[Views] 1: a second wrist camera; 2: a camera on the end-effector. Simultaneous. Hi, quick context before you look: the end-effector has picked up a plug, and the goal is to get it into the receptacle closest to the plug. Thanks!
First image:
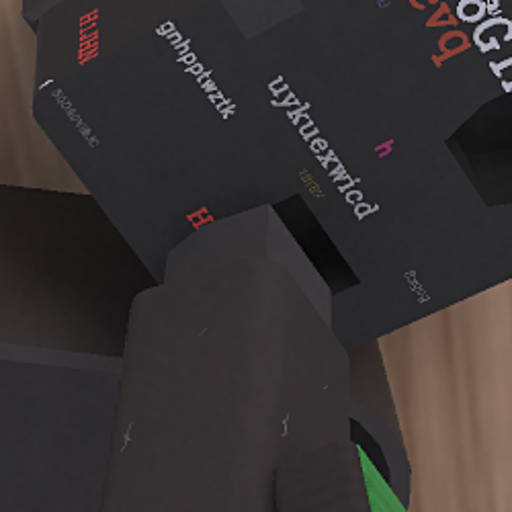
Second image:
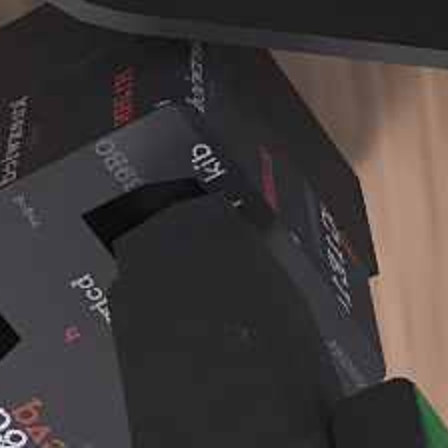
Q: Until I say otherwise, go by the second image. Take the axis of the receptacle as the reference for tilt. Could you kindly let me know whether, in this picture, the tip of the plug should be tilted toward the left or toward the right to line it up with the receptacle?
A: The tip should be tilted toward the right.
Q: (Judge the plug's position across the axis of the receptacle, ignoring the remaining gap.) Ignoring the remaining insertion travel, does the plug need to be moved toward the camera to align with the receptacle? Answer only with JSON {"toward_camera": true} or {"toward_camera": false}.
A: {"toward_camera": true}
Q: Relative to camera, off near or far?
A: Far
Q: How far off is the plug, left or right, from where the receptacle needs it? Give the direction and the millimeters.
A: 3.3 mm right
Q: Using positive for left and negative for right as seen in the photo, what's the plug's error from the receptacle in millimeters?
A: -3.3 mm
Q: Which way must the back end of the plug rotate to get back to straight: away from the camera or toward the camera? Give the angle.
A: Away from the camera, 6°
